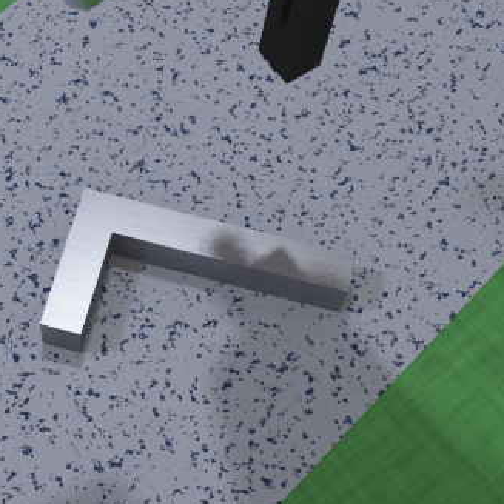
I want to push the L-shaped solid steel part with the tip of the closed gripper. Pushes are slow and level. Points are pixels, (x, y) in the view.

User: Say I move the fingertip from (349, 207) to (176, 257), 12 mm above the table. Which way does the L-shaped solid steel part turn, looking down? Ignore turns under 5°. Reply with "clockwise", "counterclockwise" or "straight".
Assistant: clockwise
